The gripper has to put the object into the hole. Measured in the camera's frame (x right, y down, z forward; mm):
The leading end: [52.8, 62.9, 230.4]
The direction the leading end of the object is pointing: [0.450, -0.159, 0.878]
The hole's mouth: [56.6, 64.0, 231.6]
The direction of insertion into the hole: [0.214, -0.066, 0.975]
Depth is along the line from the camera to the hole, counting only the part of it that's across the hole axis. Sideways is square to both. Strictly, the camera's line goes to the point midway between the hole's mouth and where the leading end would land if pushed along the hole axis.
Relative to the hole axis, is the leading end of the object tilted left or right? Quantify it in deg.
15 deg right

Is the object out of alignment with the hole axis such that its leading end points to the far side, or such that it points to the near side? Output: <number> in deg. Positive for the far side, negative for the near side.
-5

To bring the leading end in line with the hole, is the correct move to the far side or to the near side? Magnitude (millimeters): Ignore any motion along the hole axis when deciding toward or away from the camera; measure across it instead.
1.4 mm to the far side

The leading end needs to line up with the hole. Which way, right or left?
Right
